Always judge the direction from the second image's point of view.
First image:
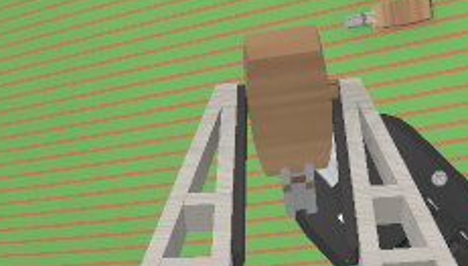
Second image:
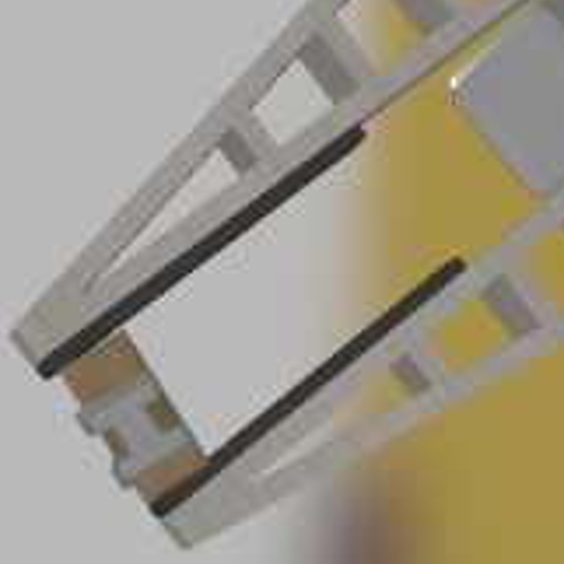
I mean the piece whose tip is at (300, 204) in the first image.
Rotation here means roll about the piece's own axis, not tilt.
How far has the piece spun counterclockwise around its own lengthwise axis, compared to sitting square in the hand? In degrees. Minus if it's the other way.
-6
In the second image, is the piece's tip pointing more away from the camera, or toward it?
toward
